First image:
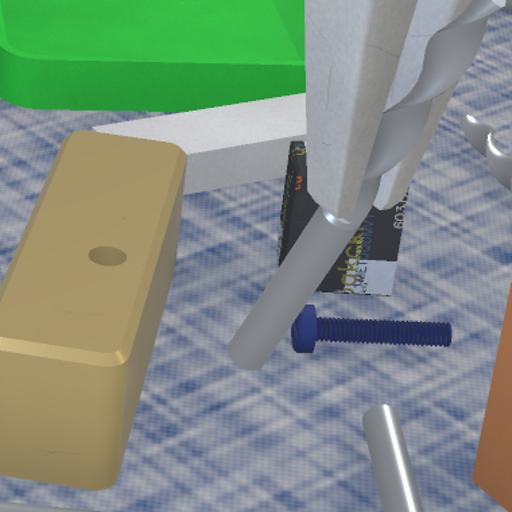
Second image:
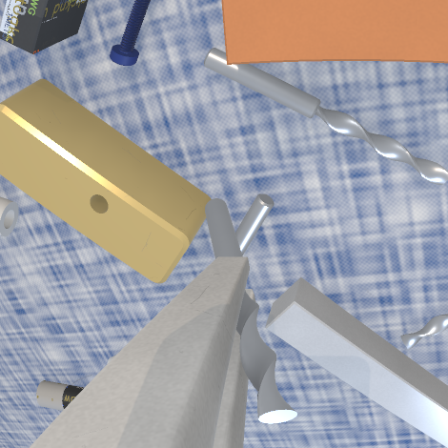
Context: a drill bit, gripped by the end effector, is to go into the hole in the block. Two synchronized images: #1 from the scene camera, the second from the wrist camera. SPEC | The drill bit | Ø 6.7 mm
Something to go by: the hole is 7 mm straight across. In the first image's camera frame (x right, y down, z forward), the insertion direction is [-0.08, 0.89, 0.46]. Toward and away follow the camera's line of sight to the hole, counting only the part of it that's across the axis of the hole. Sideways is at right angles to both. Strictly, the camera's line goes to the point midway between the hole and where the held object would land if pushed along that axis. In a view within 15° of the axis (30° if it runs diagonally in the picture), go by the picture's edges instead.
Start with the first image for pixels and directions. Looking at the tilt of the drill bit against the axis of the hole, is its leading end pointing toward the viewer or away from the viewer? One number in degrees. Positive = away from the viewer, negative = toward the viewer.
18
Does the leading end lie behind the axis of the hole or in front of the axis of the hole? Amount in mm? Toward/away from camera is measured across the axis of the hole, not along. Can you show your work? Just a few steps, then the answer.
The first image: leading end at (245, 356), hole at (107, 256)
The second image: leading end at (215, 208), hole at (99, 204)
Let g be the gap along the axis, d the offset away from the first image's camera, and s the offset to the right in the first image
s ≈ 25.4 mm
In the first image it looks -14.3 mm out along the axis: 0.86 g + 0.51 d - 0.02 s = -14.3
In the second image it looks 25.8 mm across the axis (down is positive): -0.96 d - 0.29 s = 25.8
Solving: g = 4.5 mm, d = -34.5 mm
Final answer: 34.5 mm in front
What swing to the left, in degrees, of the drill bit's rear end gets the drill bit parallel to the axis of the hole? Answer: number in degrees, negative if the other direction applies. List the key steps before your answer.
Leading end at (245, 356)
50 mm back along its center line: (375, 162)
If it were straight, that would be at (280, 81)
The difference has a component of 97.7 px to the right
At about 6.73 px/mm, that's 97.7 / 6.73 = 14.5 mm
Its rear end leans asin(14.5 / 50) = 17° that way, so its leading end points to the left
Final answer: 17
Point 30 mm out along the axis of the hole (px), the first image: (120, 108)
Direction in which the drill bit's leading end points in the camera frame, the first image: [-0.34, 0.64, 0.69]
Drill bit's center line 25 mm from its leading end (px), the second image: (225, 246)
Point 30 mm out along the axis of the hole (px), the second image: (53, 256)
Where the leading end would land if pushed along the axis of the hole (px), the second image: (220, 200)
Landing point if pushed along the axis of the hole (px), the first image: (242, 379)
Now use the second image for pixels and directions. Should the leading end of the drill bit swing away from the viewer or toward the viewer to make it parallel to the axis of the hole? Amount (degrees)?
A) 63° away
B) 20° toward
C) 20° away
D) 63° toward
B
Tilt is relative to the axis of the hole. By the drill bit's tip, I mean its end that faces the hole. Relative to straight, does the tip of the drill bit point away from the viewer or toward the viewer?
away
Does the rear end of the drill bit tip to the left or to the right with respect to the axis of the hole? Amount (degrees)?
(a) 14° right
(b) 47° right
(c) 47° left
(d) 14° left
a
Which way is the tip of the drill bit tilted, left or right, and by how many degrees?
Left, 14 degrees
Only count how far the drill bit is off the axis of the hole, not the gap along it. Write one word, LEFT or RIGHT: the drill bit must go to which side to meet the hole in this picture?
LEFT
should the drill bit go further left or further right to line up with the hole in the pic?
further left
